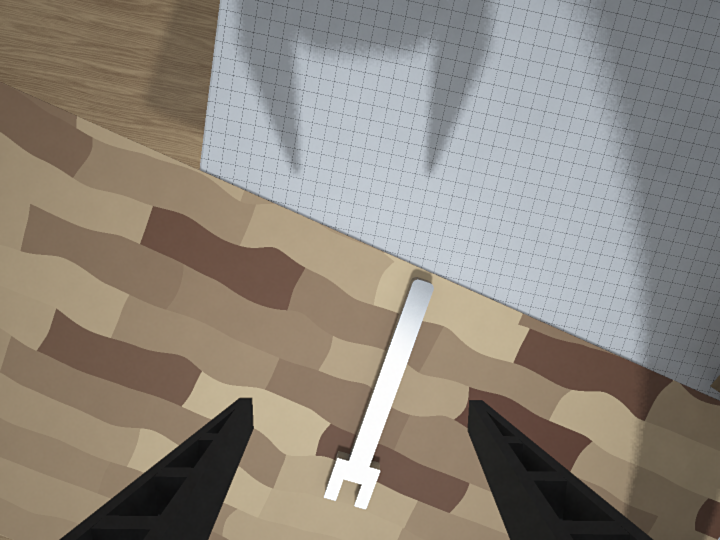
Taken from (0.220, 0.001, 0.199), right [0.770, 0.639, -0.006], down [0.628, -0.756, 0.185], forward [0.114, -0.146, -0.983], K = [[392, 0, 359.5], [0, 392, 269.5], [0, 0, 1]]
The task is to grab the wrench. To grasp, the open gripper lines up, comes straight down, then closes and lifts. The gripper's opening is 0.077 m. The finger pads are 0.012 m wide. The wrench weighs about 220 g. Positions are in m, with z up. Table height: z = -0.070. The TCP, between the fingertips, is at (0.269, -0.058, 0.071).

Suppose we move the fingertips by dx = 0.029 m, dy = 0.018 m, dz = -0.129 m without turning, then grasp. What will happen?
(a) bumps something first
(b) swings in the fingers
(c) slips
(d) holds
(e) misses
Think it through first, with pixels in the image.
Open fingertips: (354, 316) and (466, 317)
Their height above the table: 0.011 m
Way in: clear.
Between the pads: nothing. They close 0.002 m short of it.
Answer: e

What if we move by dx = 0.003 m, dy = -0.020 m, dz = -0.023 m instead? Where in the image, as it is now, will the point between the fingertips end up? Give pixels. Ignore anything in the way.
(336, 422)

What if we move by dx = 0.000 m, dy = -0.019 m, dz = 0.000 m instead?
(327, 450)
